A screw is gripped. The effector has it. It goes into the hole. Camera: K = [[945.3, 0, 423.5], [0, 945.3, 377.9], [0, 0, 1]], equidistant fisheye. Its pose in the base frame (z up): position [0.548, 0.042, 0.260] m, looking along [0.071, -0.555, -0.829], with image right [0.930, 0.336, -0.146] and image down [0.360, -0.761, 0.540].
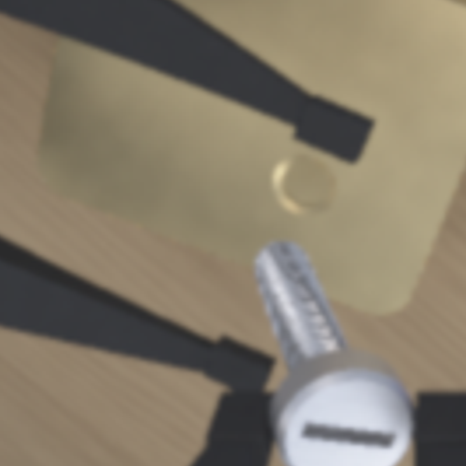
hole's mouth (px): (304, 185)
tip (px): (280, 264)
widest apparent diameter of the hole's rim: 50 px
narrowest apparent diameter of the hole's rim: 45 px
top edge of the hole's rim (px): (303, 161)
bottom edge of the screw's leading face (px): (282, 288)
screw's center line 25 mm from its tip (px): (301, 317)
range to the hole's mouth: 24.3 cm
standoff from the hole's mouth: 41.4 mm
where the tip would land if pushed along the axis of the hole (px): (325, 193)
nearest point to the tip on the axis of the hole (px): (256, 255)
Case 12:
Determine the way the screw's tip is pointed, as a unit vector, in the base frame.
[-0.40, -0.16, -0.90]
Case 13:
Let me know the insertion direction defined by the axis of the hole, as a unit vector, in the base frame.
[0.00, 0.00, -1.00]
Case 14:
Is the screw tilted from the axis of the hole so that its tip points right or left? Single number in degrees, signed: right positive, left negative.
-25
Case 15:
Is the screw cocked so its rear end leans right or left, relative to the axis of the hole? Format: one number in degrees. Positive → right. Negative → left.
25
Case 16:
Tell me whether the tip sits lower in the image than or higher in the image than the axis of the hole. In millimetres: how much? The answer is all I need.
1.9 mm lower
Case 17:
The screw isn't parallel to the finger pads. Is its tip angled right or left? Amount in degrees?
17° left
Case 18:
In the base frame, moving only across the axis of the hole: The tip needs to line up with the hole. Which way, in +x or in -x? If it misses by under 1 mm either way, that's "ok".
-x
